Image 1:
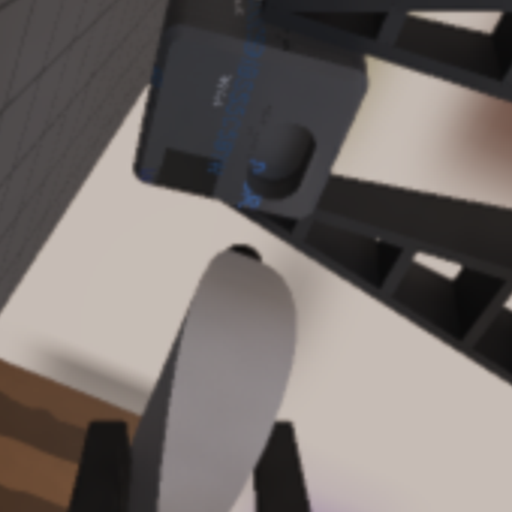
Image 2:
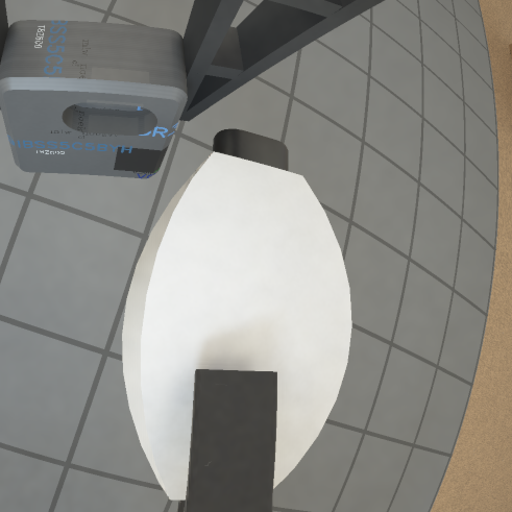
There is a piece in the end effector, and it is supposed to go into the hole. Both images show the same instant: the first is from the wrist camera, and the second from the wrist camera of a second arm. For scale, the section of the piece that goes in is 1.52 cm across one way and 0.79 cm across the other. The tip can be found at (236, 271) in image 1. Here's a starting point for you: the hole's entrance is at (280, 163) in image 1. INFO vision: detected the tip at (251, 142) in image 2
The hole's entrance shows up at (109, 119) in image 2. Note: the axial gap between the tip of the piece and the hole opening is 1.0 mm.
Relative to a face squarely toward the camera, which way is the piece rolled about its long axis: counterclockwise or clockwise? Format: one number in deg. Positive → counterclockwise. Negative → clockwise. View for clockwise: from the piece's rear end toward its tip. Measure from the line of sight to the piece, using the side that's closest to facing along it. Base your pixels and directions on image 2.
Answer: -25
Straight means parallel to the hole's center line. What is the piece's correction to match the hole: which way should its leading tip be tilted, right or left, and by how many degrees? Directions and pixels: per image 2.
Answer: Left, 6 degrees
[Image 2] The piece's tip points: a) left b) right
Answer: b
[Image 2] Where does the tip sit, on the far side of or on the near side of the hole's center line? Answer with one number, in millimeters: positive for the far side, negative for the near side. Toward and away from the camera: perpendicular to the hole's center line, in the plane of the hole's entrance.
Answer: 7.3
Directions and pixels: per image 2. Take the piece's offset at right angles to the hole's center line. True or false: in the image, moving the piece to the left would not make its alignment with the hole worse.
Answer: True
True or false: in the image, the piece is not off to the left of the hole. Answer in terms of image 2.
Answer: True
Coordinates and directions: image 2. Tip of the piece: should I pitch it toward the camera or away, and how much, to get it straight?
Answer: Away, 6°
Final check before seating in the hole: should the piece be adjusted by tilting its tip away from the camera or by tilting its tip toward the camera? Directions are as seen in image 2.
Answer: It should be adjusted by tilting its tip 6° away from the camera.
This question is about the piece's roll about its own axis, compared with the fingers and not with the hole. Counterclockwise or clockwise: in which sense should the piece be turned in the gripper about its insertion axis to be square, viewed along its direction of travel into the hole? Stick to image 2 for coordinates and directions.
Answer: Counterclockwise
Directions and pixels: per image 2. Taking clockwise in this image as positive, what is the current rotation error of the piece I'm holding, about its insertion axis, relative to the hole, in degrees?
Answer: +4°
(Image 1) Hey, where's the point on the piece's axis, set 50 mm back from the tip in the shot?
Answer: (188, 474)
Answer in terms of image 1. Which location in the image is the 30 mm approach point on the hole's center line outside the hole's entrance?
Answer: (277, 289)
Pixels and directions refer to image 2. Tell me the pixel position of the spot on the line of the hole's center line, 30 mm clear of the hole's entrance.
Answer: (103, 280)
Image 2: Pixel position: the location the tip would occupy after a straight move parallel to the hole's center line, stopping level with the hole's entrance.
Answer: (251, 138)
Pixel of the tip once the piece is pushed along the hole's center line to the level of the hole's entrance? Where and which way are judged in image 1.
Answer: (236, 267)
